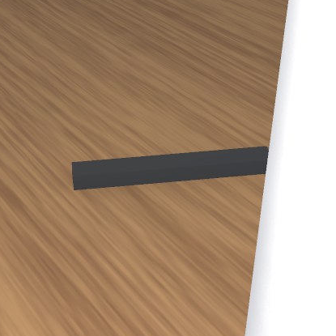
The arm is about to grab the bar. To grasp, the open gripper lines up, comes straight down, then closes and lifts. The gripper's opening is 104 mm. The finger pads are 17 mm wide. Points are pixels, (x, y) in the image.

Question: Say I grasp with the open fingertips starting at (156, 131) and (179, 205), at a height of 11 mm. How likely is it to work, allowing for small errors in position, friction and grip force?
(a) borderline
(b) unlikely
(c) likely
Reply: c
